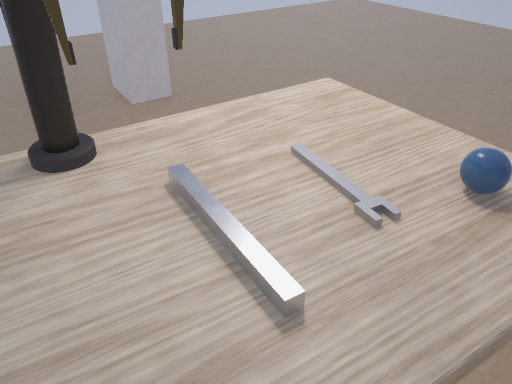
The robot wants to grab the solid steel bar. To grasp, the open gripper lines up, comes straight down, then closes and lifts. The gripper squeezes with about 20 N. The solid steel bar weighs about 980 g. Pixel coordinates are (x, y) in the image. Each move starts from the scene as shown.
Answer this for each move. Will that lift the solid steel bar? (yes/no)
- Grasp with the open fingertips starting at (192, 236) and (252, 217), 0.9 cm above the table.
yes
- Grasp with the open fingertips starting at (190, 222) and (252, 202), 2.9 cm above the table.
no
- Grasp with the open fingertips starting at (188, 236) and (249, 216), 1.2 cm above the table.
yes
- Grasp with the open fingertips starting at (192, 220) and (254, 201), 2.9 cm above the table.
no
